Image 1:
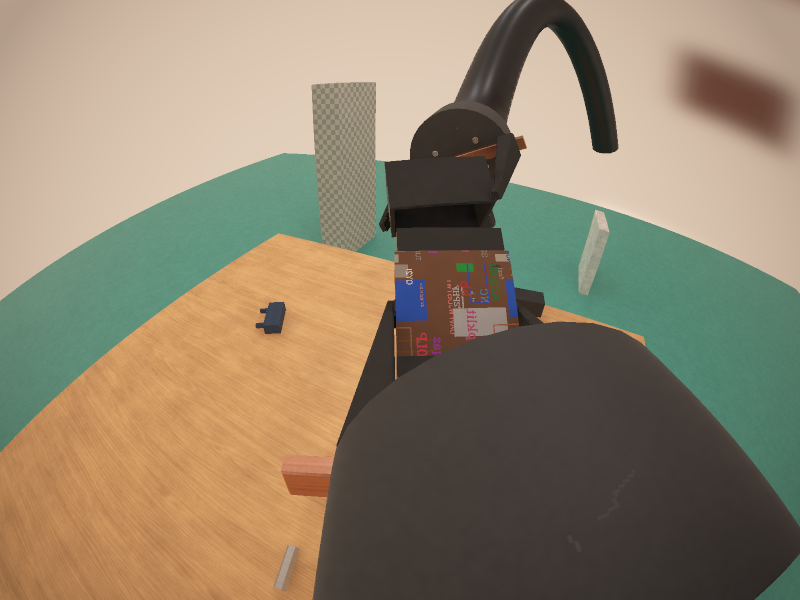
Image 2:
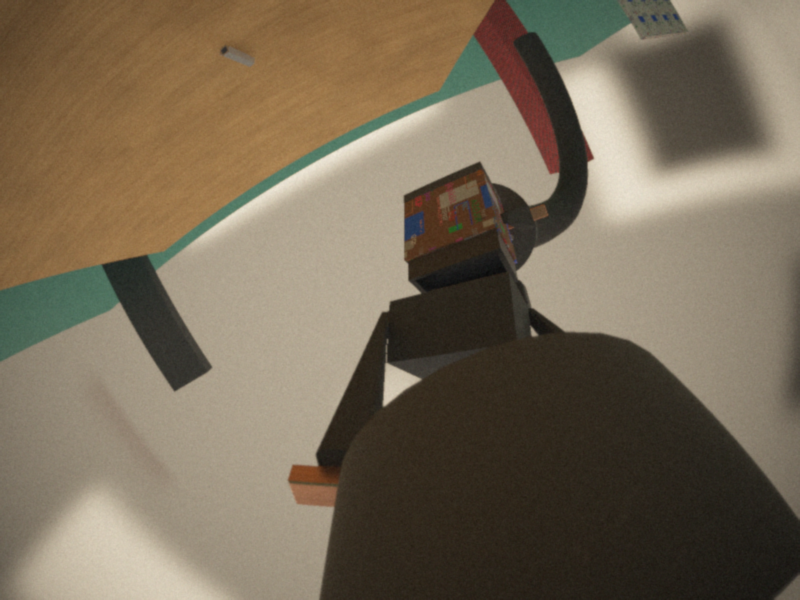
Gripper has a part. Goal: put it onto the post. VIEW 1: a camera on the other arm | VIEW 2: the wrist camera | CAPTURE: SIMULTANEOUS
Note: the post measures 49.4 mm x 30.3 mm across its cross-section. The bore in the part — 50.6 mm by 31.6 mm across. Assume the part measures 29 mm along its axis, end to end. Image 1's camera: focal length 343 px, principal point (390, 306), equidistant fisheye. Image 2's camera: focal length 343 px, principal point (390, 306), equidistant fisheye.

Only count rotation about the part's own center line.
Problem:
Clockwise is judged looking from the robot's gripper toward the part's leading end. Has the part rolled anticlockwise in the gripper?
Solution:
yes
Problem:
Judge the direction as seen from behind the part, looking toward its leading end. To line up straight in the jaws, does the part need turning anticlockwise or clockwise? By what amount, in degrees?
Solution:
clockwise, 30.7 degrees
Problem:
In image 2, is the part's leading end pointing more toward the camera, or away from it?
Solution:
away
